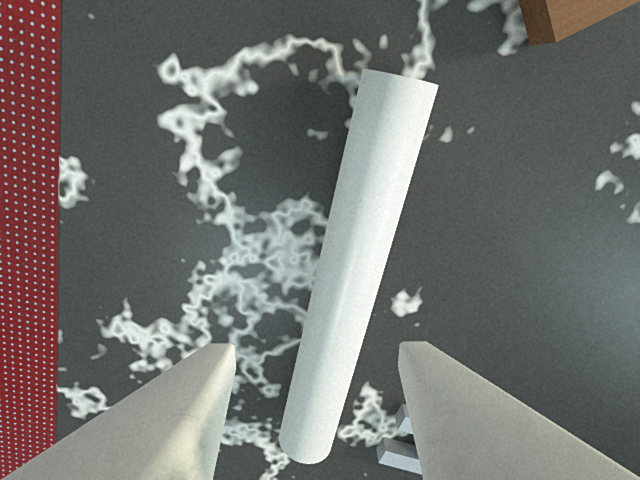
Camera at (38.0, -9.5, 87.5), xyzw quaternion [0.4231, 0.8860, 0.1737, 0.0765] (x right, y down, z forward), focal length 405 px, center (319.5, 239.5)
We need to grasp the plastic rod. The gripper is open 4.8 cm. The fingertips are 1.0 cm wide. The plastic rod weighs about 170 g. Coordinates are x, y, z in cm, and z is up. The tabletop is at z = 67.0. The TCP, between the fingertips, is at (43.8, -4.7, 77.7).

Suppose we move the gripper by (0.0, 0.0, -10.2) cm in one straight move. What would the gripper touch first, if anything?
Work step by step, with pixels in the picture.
Path of the gripper's tip: (317, 355) to (316, 231)
Height above the table: 10.7 cm to 0.5 cm
After 7.6 cm, a finger hits the plastic rod at (368, 245).
Answer: The plastic rod
